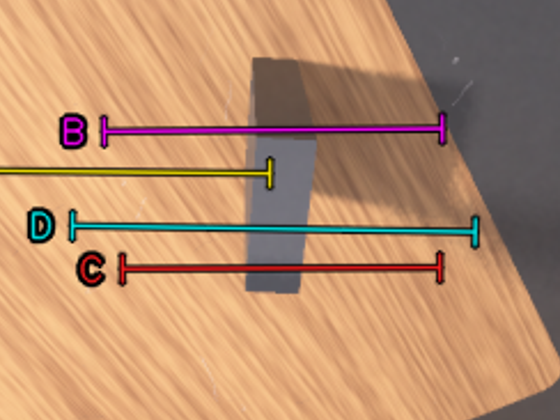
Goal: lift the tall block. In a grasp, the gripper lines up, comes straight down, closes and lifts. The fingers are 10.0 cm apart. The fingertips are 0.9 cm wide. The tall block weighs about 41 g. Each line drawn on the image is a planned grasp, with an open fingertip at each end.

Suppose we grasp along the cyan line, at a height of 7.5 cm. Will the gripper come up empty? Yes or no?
Yes
